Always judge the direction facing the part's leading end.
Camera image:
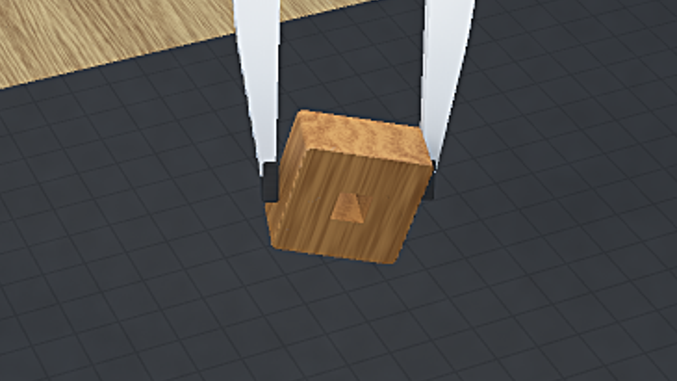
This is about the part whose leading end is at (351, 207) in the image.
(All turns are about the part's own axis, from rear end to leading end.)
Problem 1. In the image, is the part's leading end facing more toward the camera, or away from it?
Toward
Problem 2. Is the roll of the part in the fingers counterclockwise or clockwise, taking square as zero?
Clockwise
